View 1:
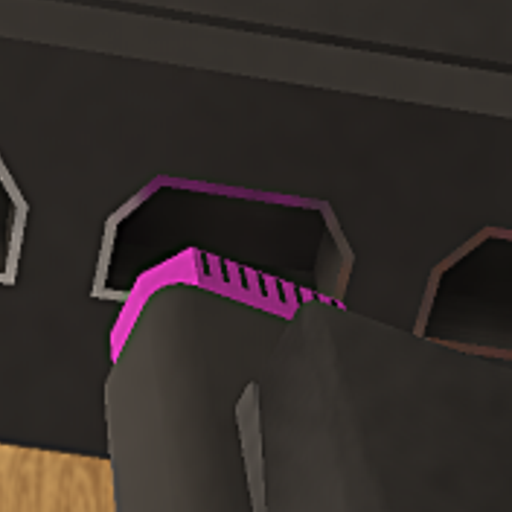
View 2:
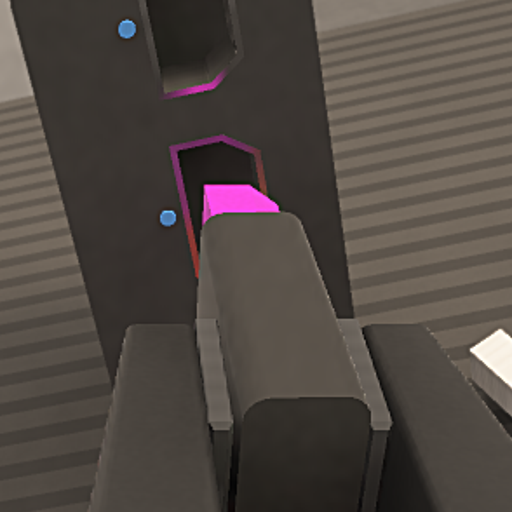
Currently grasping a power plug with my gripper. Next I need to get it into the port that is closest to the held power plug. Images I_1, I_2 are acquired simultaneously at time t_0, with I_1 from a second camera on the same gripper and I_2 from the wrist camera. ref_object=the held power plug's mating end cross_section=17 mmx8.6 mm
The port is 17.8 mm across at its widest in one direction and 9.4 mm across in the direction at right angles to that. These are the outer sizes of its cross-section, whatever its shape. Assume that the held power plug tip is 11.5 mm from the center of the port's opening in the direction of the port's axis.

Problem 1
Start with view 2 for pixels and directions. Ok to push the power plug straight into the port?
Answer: Not yet. Twist the power plug 13° counterclockwise, as seen from its back end. Then push it straight in.
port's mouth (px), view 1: (227, 252)
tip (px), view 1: (241, 322)
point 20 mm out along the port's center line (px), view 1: (251, 381)
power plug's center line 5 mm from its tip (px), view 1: (249, 356)
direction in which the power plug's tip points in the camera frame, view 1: [-0.01, -0.51, 0.86]
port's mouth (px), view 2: (225, 205)
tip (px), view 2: (236, 248)
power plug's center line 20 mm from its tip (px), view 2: (261, 341)
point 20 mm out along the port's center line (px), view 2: (246, 283)
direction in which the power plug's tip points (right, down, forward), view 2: [-0.03, -0.53, 0.85]
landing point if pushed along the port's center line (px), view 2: (225, 205)
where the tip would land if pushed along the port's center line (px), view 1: (228, 252)
